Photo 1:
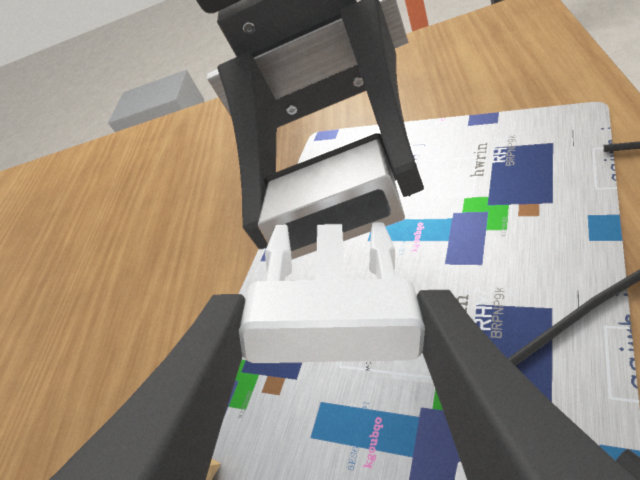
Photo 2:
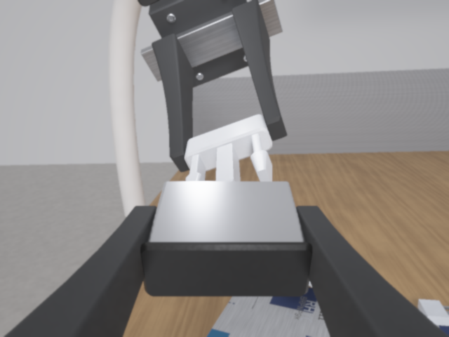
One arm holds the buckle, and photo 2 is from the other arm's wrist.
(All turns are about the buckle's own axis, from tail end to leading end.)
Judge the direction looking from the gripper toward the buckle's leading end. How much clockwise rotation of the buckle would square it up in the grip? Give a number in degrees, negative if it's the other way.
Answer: 0.0

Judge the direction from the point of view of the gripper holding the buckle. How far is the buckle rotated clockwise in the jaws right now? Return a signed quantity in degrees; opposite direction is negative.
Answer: 0.0
